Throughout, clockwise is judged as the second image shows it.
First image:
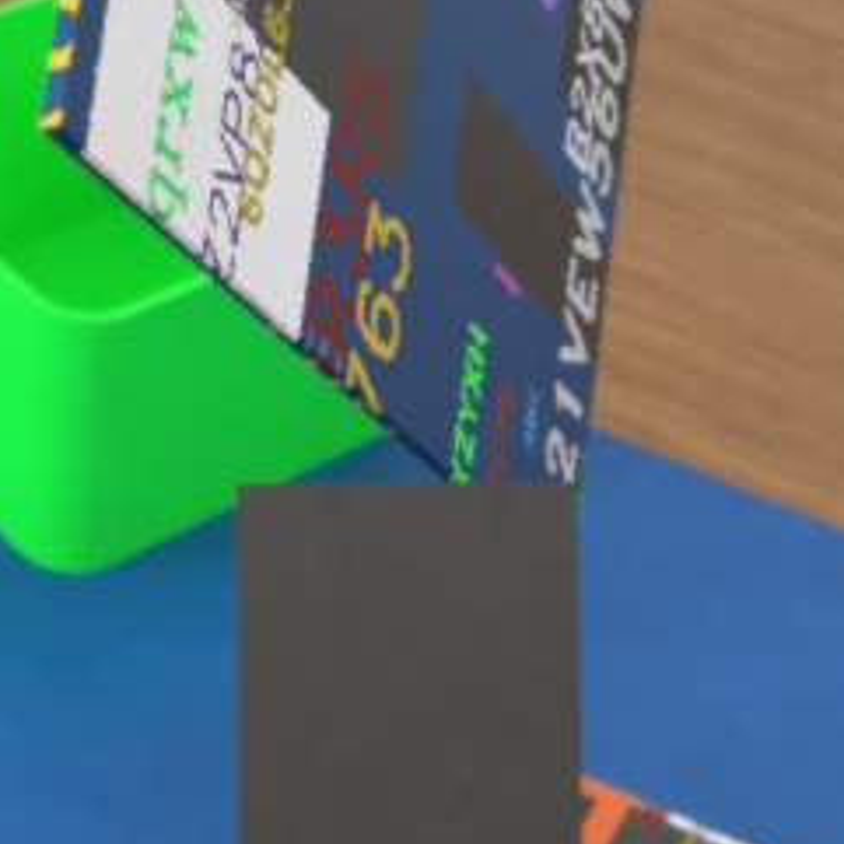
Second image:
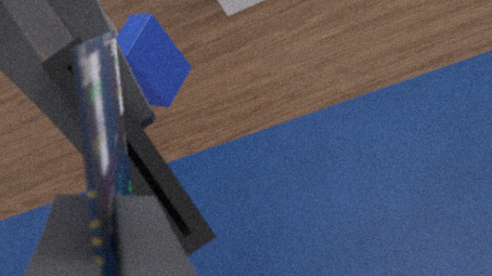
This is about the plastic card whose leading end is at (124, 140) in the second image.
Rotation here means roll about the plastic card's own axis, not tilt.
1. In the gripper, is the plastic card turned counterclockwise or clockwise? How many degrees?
7.9 degrees counterclockwise
